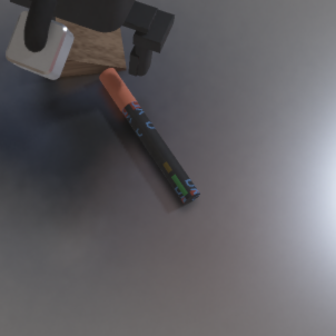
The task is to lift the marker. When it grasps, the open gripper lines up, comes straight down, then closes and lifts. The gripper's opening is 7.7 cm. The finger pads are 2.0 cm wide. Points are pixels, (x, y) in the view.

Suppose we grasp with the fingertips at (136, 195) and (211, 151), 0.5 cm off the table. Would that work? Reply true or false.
true
